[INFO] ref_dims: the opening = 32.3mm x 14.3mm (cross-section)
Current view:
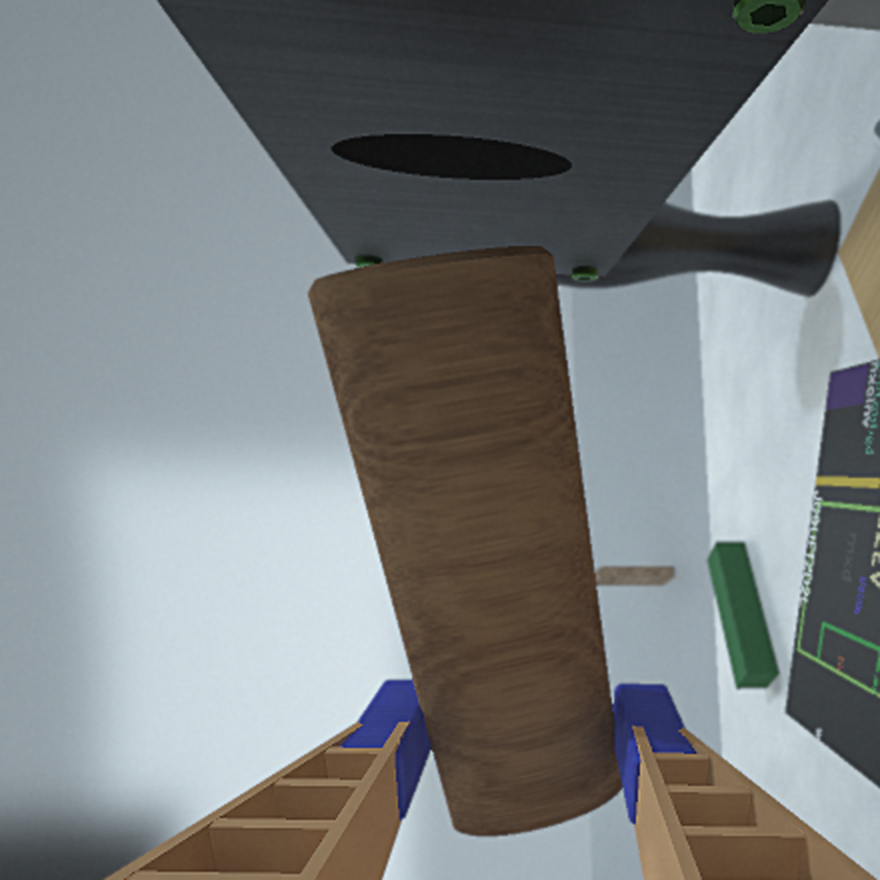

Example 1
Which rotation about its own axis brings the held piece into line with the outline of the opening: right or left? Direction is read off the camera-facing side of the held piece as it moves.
left

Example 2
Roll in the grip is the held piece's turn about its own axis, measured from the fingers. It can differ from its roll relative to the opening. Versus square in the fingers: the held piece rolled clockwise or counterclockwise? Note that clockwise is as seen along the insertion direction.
clockwise

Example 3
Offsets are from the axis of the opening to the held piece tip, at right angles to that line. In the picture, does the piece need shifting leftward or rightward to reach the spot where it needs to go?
It needs shifting rightward.

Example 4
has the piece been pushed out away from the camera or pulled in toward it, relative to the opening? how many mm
pulled in toward the camera, 9.9 mm

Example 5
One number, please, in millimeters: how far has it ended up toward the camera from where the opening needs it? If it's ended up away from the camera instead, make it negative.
+9.9 mm

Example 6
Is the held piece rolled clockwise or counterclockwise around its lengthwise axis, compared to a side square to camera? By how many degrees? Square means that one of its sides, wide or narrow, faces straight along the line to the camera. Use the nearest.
clockwise, 4 degrees

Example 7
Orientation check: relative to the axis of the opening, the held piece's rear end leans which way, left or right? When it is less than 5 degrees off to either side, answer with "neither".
right

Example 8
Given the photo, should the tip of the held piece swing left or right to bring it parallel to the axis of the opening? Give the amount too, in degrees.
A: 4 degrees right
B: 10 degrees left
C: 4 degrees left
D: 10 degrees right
D

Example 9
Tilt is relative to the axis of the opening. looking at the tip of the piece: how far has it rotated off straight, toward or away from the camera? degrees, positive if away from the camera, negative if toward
-3°

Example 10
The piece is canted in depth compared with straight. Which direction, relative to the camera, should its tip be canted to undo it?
Away from the camera

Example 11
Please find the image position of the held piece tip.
[431, 264]

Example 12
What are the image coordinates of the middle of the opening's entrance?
[454, 158]

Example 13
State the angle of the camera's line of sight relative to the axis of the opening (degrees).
72 degrees

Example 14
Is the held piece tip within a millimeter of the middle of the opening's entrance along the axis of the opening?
no

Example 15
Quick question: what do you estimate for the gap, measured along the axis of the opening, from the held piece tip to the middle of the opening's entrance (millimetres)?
14.6 mm

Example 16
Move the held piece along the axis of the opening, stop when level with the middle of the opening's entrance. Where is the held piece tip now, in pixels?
[425, 123]
